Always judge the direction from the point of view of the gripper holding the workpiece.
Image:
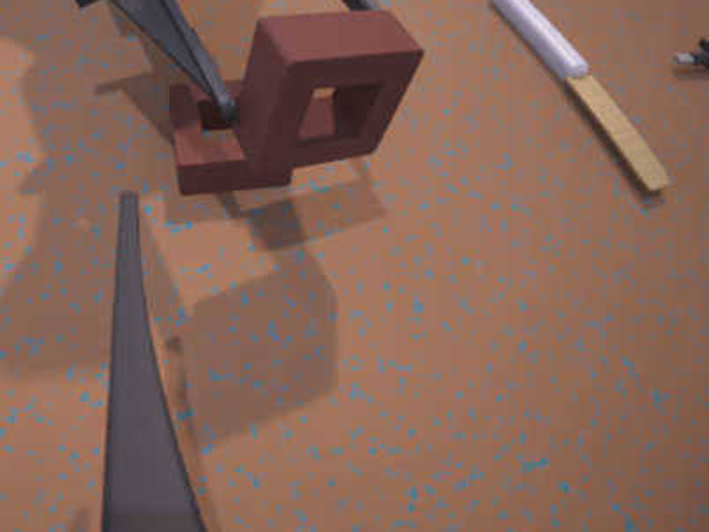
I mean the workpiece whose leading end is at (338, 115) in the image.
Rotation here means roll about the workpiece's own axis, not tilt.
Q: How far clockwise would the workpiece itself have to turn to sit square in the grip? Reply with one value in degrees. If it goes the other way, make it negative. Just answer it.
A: +21
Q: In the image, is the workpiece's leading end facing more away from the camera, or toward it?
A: toward
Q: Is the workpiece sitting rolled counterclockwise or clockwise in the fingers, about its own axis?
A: counterclockwise
